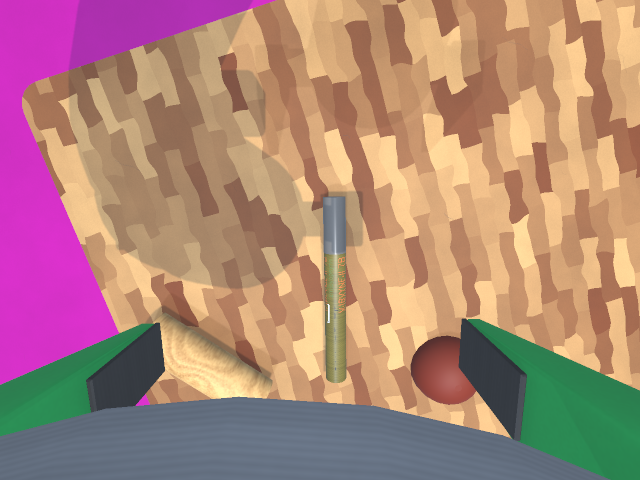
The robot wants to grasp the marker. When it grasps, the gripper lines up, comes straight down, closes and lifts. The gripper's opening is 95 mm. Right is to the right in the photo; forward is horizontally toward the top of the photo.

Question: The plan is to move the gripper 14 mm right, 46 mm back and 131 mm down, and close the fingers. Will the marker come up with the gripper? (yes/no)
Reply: yes

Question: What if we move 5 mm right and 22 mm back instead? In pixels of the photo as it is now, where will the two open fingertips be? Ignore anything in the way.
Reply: (183, 407) and (469, 404)

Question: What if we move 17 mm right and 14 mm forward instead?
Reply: (213, 304) and (518, 300)

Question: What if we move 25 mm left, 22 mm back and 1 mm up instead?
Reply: (93, 408) and (380, 405)

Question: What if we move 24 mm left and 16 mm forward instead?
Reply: (83, 298) and (387, 294)

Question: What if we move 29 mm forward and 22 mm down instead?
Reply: (185, 245) and (440, 241)

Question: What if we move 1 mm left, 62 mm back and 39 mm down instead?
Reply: (213, 424) and (412, 422)

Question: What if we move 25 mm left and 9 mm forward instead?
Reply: (83, 320) and (383, 316)

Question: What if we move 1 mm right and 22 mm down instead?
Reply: (194, 318) and (438, 314)
